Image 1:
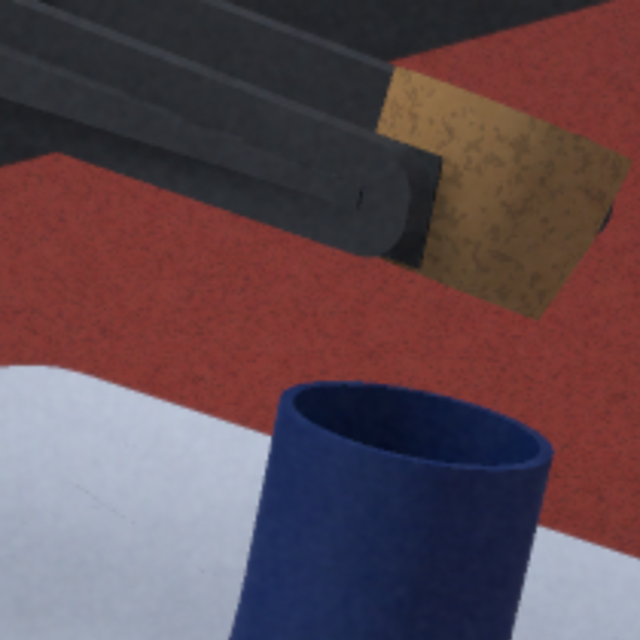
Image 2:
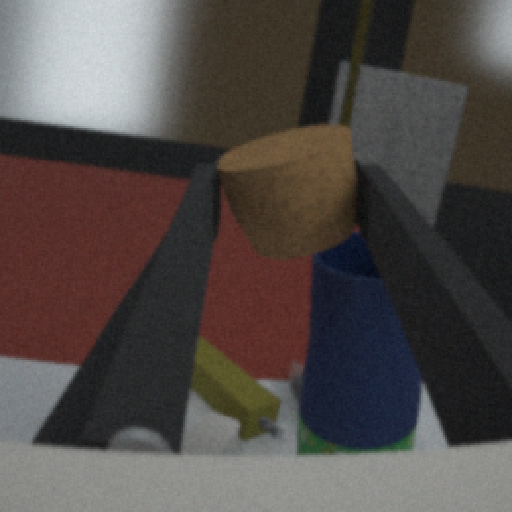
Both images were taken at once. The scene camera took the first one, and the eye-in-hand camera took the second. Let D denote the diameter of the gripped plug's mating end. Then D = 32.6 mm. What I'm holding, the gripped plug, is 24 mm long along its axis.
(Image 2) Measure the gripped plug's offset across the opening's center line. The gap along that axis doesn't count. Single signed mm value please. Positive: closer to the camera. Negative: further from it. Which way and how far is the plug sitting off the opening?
20

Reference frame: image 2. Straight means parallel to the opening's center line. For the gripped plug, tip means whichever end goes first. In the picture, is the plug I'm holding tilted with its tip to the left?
No

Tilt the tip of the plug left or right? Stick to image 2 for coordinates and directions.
Left

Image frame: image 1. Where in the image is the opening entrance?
(416,424)

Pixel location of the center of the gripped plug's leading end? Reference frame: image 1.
(446,284)

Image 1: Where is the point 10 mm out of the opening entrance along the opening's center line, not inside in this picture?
(432,350)

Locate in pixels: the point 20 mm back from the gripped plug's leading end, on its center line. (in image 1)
(502,144)

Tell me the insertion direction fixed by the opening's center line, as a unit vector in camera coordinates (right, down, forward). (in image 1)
[-0.18, 0.90, 0.39]

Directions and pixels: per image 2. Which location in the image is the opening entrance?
(373,254)

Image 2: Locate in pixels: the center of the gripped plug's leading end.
(305,235)

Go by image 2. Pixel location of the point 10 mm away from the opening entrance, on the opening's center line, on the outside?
(376,222)

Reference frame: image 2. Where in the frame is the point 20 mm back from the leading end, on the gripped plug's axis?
(285,162)

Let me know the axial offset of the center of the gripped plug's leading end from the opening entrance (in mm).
13 mm

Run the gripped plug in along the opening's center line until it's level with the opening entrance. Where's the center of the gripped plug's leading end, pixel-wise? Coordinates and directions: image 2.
(303,279)

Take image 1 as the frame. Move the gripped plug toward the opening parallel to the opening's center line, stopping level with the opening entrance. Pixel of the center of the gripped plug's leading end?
(427,374)

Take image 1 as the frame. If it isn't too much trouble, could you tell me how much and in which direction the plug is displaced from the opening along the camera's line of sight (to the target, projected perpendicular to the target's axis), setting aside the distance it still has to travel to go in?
28 mm away from the camera

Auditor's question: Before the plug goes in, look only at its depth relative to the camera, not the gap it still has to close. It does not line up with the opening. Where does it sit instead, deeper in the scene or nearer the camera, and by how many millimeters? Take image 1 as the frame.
Deeper in the scene, 28 mm

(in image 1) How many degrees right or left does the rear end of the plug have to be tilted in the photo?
10° left.

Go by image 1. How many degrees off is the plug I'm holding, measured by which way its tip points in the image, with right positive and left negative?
-10°
